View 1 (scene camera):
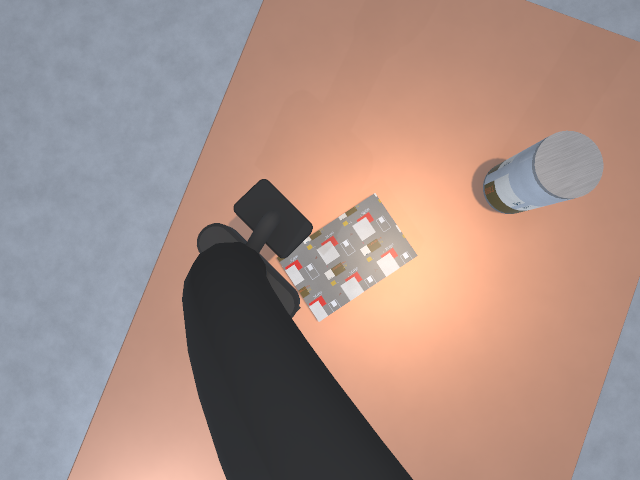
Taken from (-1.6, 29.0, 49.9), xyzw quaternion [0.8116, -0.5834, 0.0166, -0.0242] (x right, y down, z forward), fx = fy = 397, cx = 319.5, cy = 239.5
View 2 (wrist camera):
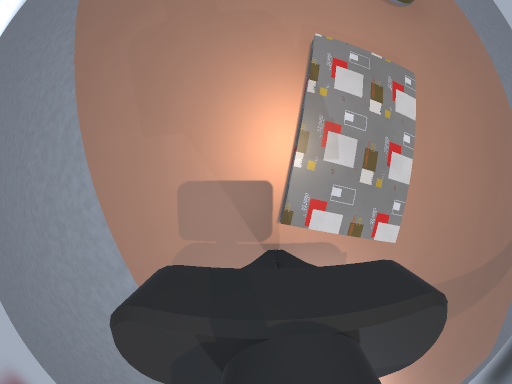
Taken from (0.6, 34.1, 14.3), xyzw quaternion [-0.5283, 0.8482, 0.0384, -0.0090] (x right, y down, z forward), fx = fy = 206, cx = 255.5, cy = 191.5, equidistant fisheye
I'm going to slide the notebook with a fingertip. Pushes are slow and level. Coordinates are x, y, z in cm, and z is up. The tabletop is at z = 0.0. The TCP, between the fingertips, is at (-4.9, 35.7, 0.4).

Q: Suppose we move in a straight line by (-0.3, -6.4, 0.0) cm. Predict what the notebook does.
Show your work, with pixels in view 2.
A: The push goes from (275, 256) to (354, 219).
In view 2, it goes mostly right.
The center of mass is at (361, 134).
The push's line passes below the center of mass.
Pushing right, below the center of mass, turns it counterclockwise.
Answer: It slides, and turns counterclockwise by about 15° (seen from above).

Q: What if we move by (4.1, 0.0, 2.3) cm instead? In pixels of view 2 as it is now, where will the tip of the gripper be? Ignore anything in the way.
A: (247, 210)

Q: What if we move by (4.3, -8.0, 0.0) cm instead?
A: (348, 153)

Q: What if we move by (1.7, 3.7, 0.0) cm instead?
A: (219, 256)
